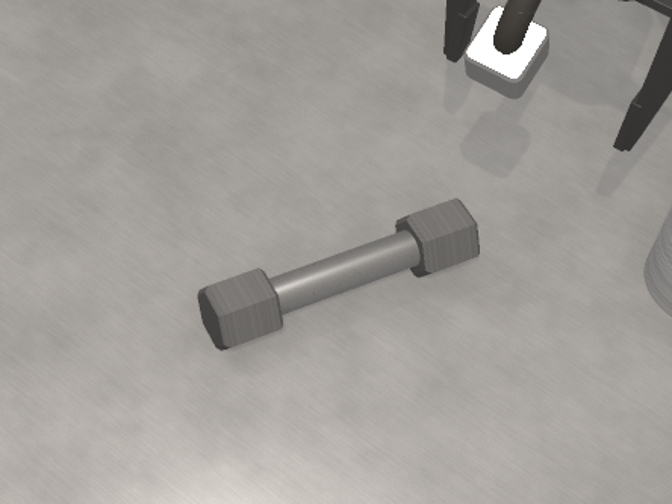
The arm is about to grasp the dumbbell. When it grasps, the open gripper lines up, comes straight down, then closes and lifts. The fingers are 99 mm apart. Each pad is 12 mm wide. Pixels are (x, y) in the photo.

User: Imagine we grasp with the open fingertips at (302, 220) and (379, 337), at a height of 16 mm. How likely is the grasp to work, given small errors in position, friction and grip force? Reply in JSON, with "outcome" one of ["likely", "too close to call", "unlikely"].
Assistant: {"outcome": "likely"}
